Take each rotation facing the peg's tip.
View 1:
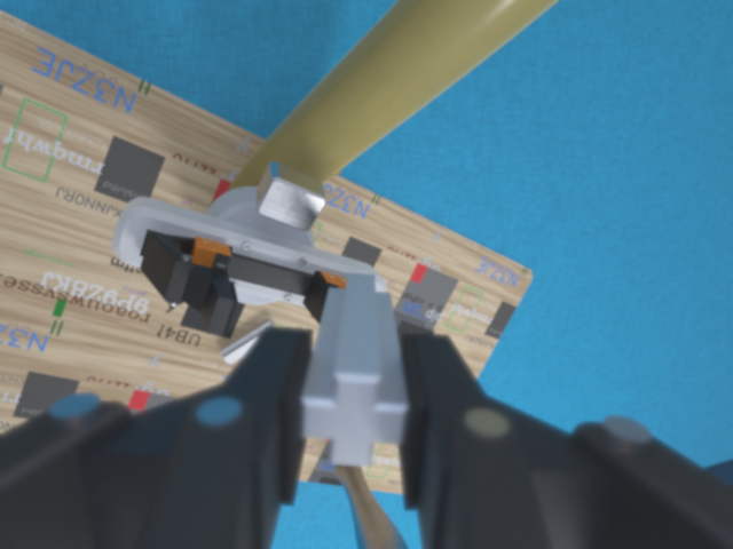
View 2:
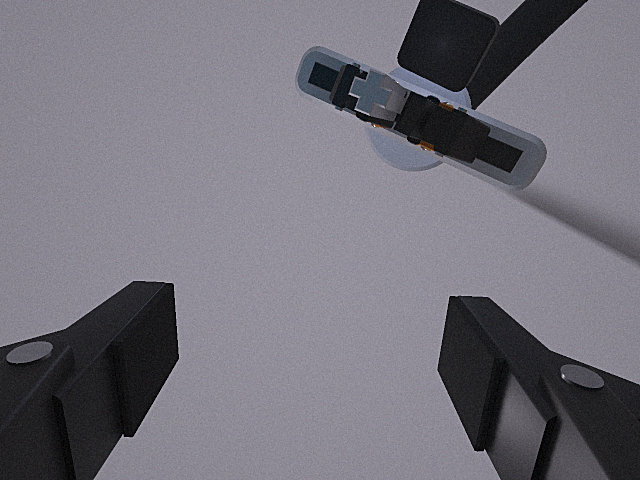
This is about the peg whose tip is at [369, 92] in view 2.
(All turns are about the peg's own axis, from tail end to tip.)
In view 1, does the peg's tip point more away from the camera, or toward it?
away

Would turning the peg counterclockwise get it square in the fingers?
no

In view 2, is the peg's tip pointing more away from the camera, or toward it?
toward
